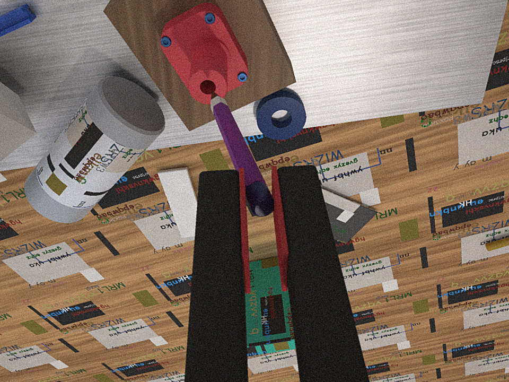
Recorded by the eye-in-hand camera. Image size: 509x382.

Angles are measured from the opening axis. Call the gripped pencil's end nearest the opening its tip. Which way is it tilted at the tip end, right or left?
left
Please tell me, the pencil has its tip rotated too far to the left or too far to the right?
Too far to the left.
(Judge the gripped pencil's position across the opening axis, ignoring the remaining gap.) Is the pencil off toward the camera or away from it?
toward
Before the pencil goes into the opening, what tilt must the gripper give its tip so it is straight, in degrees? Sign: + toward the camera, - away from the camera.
+9°
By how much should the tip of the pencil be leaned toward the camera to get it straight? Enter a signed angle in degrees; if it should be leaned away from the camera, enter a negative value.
9°
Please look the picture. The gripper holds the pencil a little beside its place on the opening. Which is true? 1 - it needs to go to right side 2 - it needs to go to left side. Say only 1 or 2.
2
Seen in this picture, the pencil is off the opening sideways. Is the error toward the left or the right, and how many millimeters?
Toward the right, 2.5 mm
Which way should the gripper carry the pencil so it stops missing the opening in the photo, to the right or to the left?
It should carry it to the left.
